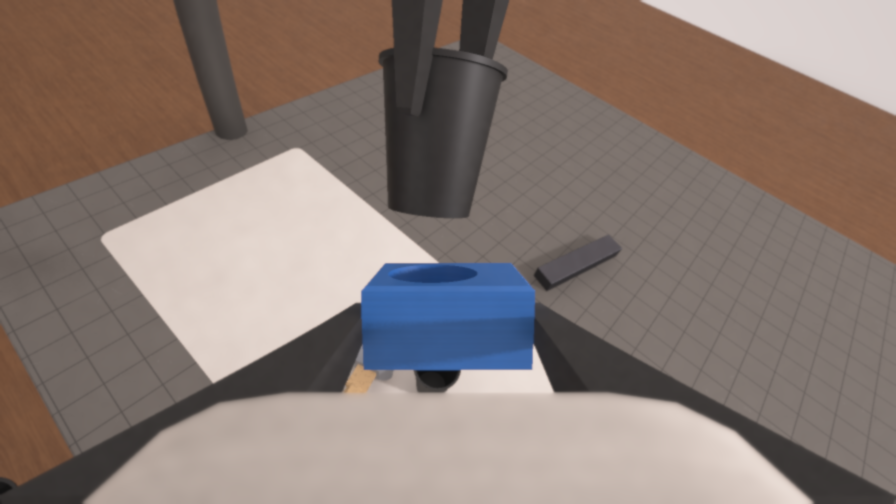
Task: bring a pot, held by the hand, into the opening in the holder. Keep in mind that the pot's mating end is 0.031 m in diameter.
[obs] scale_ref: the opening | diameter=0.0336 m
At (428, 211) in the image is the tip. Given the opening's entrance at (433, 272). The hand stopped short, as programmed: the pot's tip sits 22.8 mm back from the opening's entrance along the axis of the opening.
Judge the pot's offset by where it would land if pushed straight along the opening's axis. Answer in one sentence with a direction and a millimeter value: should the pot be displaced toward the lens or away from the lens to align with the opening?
It should be displaced 5.3 mm toward the lens.
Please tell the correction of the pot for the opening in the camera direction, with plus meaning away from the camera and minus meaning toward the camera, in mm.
-5.3 mm
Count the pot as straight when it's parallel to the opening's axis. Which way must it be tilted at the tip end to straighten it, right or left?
right
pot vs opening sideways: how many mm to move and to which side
1.5 mm, right
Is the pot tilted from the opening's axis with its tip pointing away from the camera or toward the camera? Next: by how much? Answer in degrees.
Away, 4 deg
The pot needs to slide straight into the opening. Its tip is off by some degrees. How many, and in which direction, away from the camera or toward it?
4 degrees, away from the camera.
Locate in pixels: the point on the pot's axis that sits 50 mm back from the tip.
(443, 71)
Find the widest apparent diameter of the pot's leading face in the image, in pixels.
82 px
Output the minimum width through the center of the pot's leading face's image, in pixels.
11 px
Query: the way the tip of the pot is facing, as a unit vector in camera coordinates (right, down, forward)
[-0.11, 0.97, 0.22]
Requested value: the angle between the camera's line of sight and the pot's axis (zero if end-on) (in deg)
83 deg
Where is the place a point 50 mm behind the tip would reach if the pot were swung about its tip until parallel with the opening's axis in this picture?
(427, 72)
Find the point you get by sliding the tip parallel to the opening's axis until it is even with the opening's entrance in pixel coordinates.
(429, 270)
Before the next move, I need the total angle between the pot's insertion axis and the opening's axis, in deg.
8 deg
